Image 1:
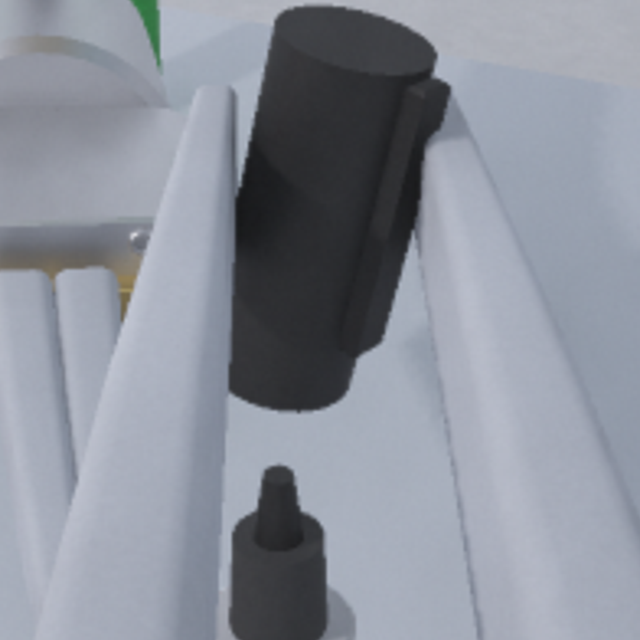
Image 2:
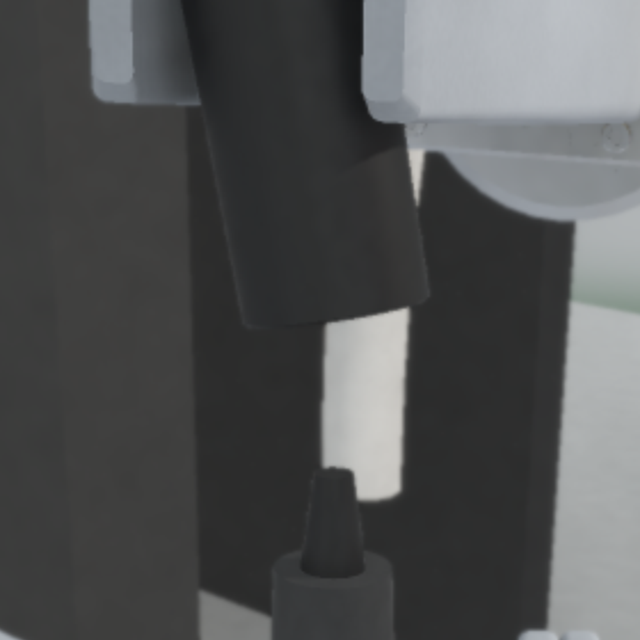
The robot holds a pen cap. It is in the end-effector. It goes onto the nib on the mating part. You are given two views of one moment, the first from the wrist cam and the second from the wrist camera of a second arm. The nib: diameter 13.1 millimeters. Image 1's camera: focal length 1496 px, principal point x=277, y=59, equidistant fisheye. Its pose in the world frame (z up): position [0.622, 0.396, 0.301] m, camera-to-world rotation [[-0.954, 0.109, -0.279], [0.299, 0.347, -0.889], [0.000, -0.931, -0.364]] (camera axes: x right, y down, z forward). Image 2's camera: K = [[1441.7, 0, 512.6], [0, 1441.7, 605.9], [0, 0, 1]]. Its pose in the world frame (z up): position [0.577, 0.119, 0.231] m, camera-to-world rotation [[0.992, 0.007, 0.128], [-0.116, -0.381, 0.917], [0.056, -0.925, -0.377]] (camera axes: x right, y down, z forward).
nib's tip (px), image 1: x=278, y=474
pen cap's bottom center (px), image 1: x=277, y=368
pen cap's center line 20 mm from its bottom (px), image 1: x=312, y=222
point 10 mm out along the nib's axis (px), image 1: x=278, y=407
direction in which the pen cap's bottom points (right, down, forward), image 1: [-0.20, 0.90, 0.38]
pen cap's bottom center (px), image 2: x=337, y=311
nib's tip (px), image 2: x=334, y=472
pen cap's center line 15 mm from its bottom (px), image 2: x=308, y=143
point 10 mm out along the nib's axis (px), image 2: x=335, y=371
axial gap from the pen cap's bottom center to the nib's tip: 15.6 mm
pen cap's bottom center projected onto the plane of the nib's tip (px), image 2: x=335, y=472
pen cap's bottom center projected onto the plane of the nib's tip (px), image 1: x=277, y=474

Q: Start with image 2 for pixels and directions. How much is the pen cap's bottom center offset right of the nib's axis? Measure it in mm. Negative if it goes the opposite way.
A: 0.1

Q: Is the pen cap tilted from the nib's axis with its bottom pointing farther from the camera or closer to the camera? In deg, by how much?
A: 5° closer

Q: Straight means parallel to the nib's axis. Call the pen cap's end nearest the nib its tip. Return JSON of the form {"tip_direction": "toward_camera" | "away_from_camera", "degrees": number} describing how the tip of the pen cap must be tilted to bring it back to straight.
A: {"tip_direction": "away_from_camera", "degrees": 5}

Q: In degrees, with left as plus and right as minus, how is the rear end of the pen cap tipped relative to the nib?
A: +10°

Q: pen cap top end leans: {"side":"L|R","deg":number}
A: {"side":"L","deg":10}
